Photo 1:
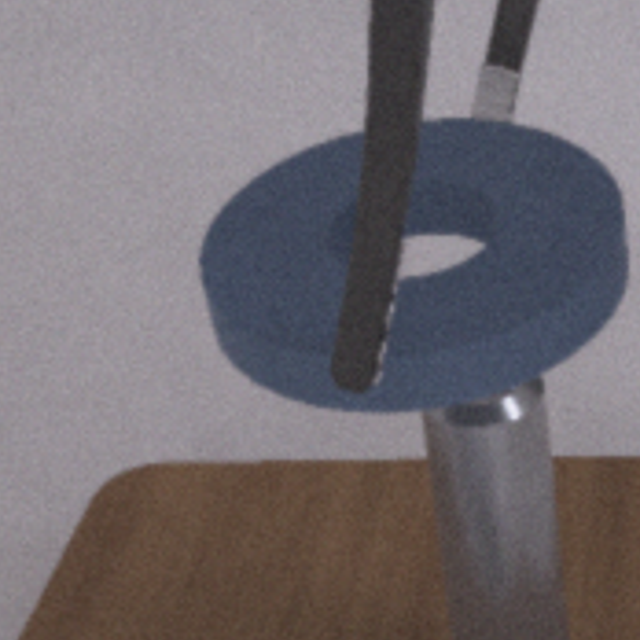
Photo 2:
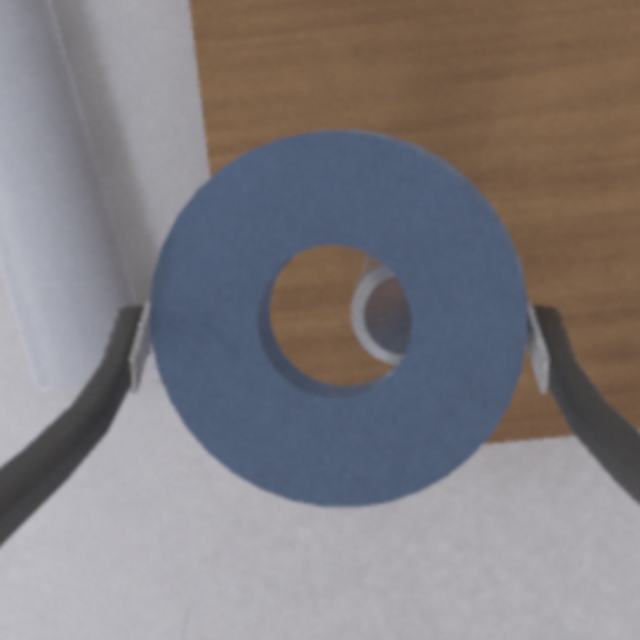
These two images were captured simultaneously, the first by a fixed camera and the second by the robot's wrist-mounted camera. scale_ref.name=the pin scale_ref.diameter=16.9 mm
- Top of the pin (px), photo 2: [404, 315]
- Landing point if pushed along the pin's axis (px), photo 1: [438, 413]
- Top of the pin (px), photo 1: [480, 378]
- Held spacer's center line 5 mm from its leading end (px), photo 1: [415, 249]

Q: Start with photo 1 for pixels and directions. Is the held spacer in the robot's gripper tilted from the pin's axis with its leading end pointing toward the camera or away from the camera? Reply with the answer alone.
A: Away

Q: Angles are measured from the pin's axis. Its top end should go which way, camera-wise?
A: Away from the camera.

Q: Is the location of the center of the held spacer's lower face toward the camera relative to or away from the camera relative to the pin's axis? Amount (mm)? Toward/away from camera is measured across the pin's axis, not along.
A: 7.1 mm toward
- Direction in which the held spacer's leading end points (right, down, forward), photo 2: [0.17, -0.11, 0.98]
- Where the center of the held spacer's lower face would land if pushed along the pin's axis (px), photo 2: [349, 292]

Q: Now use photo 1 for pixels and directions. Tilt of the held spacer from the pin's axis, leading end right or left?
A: Right

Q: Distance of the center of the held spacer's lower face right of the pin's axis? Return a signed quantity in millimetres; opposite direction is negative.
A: -6.1

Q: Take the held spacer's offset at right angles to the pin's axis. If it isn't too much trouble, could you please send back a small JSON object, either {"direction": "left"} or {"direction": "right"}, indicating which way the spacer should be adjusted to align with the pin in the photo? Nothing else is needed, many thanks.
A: {"direction": "right"}
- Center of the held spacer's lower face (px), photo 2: [343, 312]
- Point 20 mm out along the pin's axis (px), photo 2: [403, 338]
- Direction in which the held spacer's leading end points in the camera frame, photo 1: [0.09, 0.83, 0.54]
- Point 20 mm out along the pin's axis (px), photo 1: [465, 246]
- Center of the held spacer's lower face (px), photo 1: [421, 282]
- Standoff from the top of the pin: 19.5 mm
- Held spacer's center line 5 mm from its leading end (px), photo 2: [337, 318]

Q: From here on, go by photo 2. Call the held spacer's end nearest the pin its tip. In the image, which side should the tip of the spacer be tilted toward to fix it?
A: Left

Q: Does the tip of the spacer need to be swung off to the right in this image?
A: No.
